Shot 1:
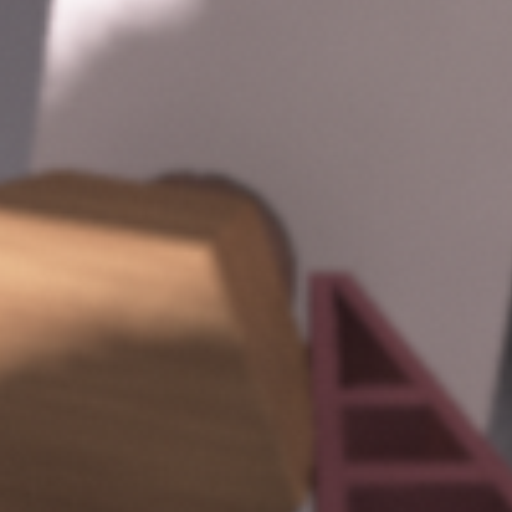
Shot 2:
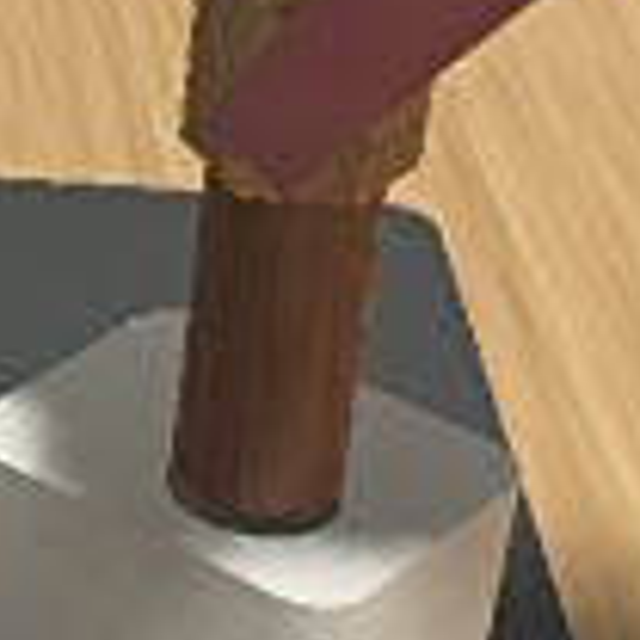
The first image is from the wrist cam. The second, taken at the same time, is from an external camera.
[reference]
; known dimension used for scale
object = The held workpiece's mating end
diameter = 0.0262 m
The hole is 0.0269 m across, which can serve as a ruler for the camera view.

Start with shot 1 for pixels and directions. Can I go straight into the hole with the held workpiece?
Not yet. Swing the held workpiece's rear end 2.5° right, pivoting on its leading end. Then push it straight in.
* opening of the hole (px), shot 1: [190, 276]
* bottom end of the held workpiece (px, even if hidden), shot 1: [190, 278]
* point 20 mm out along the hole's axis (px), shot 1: [182, 297]
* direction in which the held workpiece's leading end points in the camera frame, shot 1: [0.05, -0.09, 0.99]
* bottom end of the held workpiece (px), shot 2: [255, 477]
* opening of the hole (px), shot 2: [253, 489]
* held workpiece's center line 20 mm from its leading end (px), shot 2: [269, 369]
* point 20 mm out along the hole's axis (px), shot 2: [272, 380]
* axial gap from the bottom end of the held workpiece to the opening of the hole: 2.3 mm
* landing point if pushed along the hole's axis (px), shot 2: [253, 489]
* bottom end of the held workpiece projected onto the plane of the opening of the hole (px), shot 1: [190, 276]
